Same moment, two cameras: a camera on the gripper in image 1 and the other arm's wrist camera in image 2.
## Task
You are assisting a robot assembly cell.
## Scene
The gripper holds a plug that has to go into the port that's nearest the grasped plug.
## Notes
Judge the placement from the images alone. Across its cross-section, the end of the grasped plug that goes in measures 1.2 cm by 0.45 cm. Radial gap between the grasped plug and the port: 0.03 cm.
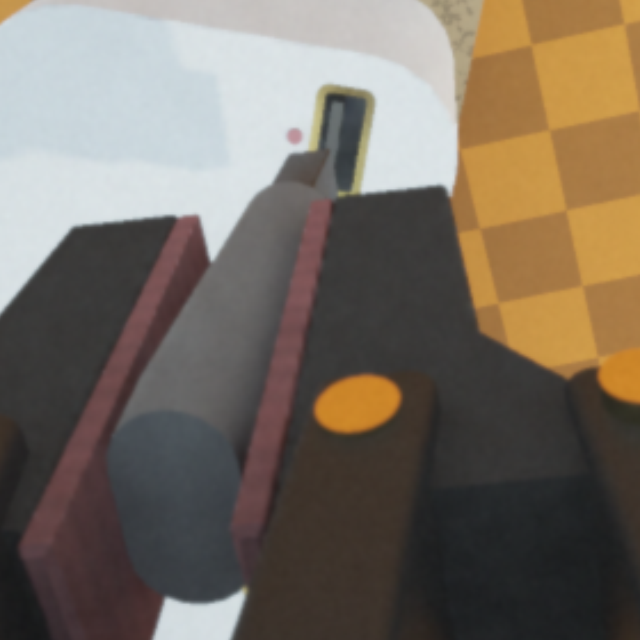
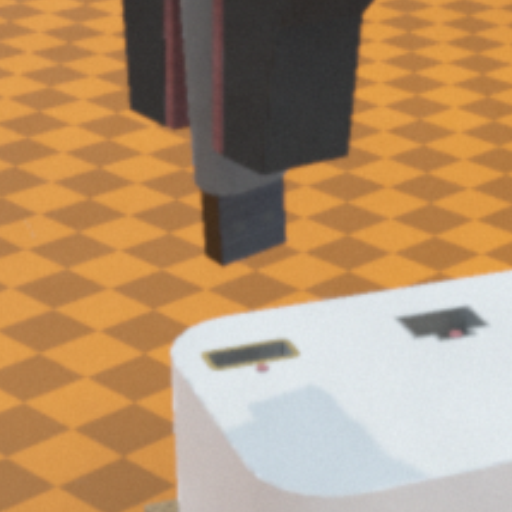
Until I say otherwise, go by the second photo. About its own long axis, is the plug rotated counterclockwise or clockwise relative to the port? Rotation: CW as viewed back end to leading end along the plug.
Counterclockwise

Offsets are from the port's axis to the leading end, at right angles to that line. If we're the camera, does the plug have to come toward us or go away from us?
away from us

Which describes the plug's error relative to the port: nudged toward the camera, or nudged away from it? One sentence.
It's nudged toward the camera.

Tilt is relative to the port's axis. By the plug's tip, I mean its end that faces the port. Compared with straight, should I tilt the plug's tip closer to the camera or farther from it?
Closer to the camera.
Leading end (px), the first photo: [318, 204]
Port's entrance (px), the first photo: [339, 143]
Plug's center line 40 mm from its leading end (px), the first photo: [218, 429]
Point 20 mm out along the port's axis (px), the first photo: [322, 217]
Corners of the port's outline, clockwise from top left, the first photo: [325, 91], [367, 98], [351, 193], [311, 186]
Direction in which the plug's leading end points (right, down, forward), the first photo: [0.06, -0.29, 0.95]
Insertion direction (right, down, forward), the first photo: [0.00, -0.35, 0.94]
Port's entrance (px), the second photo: [250, 354]
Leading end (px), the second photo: [246, 250]
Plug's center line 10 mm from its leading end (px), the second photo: [242, 190]
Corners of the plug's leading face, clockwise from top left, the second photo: [204, 256], [269, 232], [287, 243], [222, 268]
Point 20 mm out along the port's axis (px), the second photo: [247, 235]
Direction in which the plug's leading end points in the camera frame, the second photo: [-0.05, 0.83, 0.56]
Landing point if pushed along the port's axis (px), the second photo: [249, 356]
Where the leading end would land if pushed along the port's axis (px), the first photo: [334, 139]
